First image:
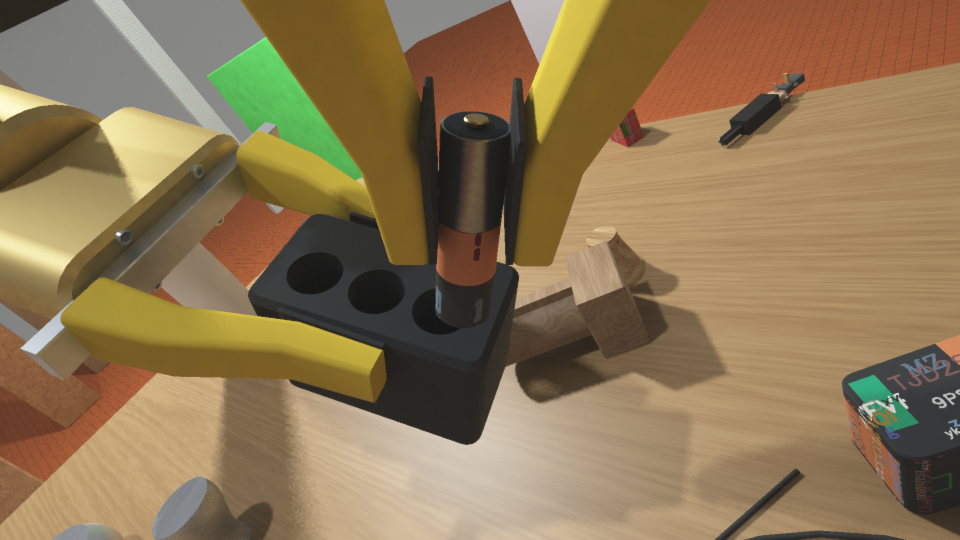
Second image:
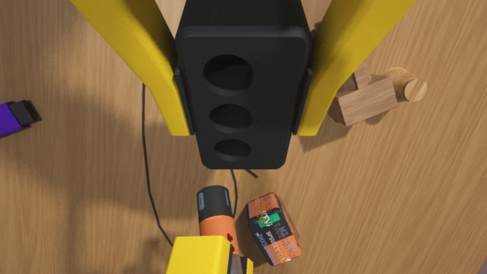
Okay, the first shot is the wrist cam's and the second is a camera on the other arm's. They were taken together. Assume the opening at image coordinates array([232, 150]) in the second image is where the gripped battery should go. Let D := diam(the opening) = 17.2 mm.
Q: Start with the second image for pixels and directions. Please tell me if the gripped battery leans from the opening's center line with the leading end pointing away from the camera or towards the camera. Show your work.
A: Leading end at [212, 193]
10 mm back along its center line: [215, 214]
If it were straight, that would be at [210, 214]
The difference has a component of 0.4 px towards the camera
At about 0.94 px/mm, that's 0.4 / 0.94 = 0.4 mm
Its back end leans asin(0.4 / 10) = 2° that way, so its leading end points away from the camera
=> away

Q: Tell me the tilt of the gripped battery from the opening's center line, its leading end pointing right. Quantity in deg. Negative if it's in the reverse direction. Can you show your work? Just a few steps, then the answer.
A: Leading end at [212, 193]
10 mm back along its center line: [215, 214]
If it were straight, that would be at [210, 214]
The difference has a component of 4.4 px right
At about 2.39 px/mm, that's 4.4 / 2.39 = 1.8 mm
Its back end leans asin(1.8 / 10) = 10° that way, so its leading end points left
=> -10

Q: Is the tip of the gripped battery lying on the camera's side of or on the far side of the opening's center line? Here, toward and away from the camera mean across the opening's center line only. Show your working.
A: The second image: leading end at [212, 193], opening at [232, 150]
The first image: leading end at [463, 309], opening at [441, 310]
Let g be the gap along the axis, d the offset away from the second image's camera, and s the offset to the right in the second image
s ≈ -7.7 mm
In the second image it looks 19.0 mm out along the axis: 0.81 g + 0.58 d + 0.02 s = 19.0
In the first image it looks 5.6 mm across the axis (right is positive): 0.88 d + 0.47 s = 5.6
Solving: g = 16.1 mm, d = 10.5 mm
=> far side
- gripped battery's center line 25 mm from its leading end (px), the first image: [468, 229]
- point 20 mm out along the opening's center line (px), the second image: [230, 190]
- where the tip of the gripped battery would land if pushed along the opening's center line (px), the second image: [215, 162]
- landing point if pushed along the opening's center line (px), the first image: [462, 343]

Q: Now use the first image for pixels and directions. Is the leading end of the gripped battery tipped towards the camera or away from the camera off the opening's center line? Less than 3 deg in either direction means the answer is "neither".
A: towards

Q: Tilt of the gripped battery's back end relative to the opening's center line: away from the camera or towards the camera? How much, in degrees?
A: 11 deg away
